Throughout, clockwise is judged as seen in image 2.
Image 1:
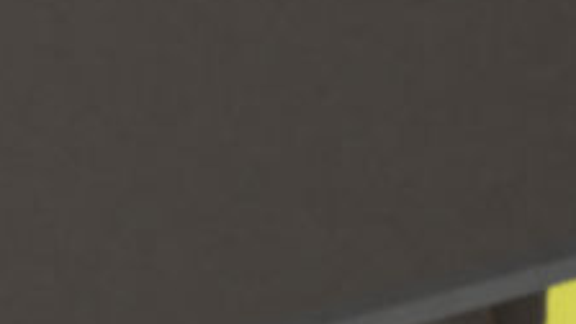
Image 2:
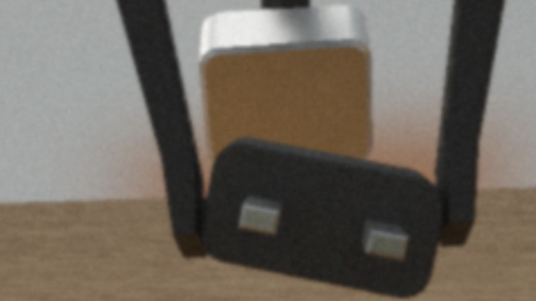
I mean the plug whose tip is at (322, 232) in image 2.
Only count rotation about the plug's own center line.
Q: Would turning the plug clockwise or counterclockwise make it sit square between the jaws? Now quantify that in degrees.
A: 14° counterclockwise
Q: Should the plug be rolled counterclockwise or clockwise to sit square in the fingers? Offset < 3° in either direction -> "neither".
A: Counterclockwise
